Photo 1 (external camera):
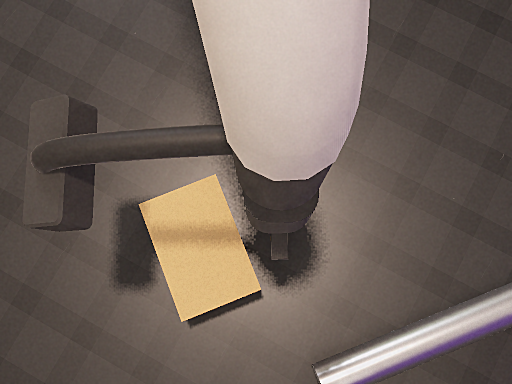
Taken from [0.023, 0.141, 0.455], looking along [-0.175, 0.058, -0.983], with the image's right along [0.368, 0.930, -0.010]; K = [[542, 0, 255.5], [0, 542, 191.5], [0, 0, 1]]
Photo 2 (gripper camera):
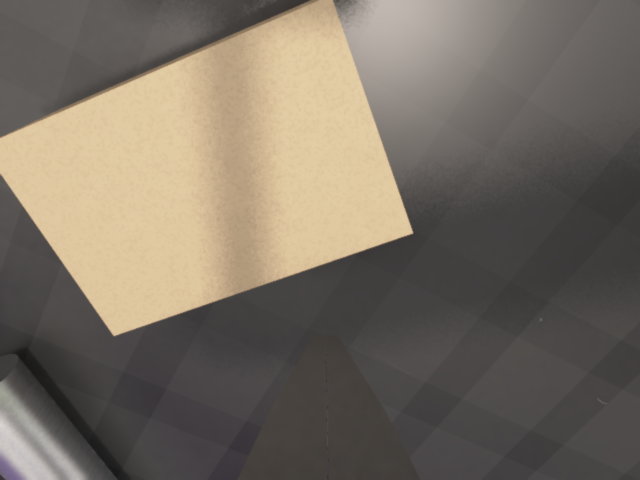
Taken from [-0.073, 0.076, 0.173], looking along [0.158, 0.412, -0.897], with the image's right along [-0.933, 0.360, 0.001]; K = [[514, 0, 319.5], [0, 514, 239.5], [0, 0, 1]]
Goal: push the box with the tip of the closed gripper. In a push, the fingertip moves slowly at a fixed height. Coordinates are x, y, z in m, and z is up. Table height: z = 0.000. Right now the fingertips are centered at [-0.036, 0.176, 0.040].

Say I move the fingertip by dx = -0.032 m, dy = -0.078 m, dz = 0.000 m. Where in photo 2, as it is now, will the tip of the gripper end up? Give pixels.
[333, 82]

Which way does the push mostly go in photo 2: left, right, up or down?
up

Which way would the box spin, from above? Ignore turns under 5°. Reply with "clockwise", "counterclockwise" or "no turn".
counterclockwise
